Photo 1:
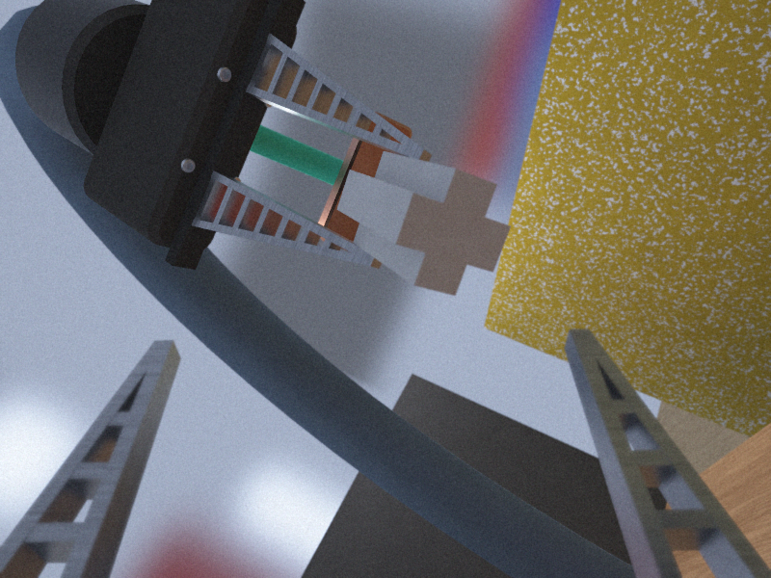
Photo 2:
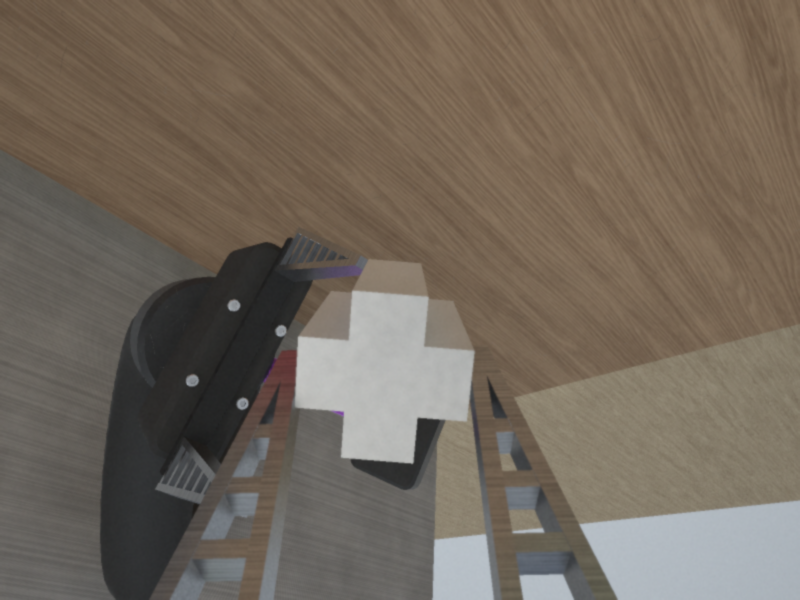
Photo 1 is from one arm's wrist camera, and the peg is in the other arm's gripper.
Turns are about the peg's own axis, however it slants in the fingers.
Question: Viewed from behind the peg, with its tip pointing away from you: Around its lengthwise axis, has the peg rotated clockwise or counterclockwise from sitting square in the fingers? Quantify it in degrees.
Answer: 6 deg clockwise

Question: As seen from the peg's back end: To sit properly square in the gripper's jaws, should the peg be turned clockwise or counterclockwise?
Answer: Counterclockwise

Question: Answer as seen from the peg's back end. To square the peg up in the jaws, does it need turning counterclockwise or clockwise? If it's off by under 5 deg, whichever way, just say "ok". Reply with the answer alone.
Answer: Counterclockwise

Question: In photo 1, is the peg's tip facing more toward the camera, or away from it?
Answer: Toward
